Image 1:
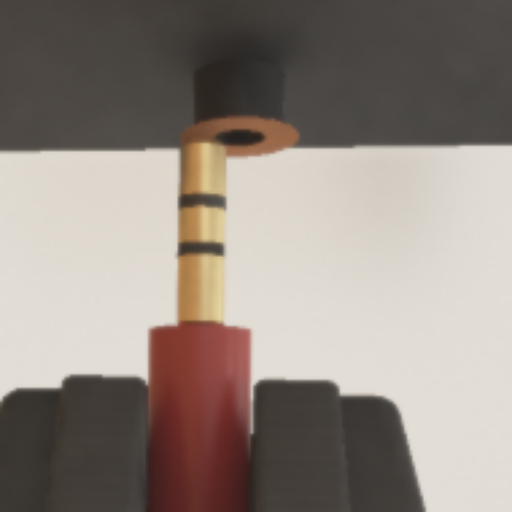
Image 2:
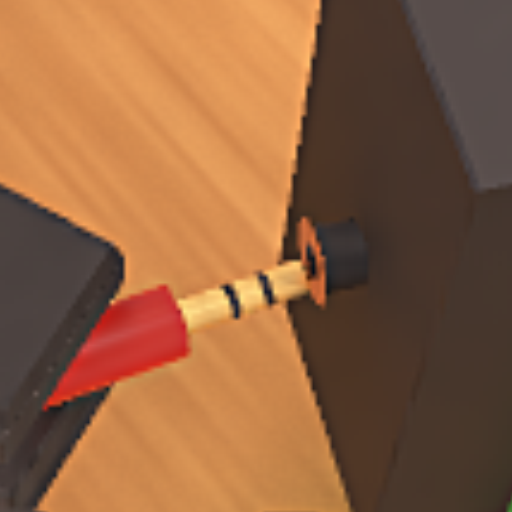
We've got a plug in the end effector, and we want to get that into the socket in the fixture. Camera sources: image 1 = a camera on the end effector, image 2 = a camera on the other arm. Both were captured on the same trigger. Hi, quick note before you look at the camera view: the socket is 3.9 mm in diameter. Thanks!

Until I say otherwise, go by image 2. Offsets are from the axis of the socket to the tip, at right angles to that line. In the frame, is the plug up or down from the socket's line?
It's down from the line in the frame.
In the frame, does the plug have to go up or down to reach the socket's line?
It has to go up in the frame.
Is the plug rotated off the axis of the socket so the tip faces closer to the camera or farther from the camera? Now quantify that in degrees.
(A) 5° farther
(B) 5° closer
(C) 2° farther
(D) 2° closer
C
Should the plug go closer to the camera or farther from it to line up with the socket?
Closer
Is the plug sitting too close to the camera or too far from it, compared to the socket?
Too far
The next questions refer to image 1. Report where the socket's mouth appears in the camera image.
(239, 137)
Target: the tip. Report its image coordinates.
(202, 141)
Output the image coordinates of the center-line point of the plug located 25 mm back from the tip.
(198, 481)
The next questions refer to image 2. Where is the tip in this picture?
(306, 275)
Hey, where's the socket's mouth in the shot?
(312, 261)
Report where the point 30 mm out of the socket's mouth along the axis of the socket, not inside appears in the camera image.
(14, 326)
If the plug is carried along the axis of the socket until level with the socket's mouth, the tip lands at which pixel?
(309, 274)
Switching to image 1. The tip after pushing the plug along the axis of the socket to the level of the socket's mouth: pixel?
(202, 137)
